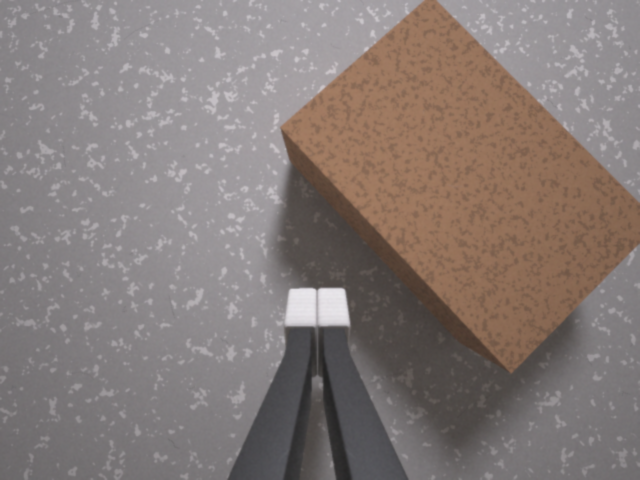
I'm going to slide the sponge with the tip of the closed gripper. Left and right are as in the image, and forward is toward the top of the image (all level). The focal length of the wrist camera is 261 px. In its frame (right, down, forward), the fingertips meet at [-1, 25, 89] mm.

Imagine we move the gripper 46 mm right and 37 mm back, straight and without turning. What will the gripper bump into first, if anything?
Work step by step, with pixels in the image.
Path of the gripper's tip: [317, 314] to [455, 425]
Height above the table: 20 mm to 20 mm
Nothing is in the way.
Answer: Nothing
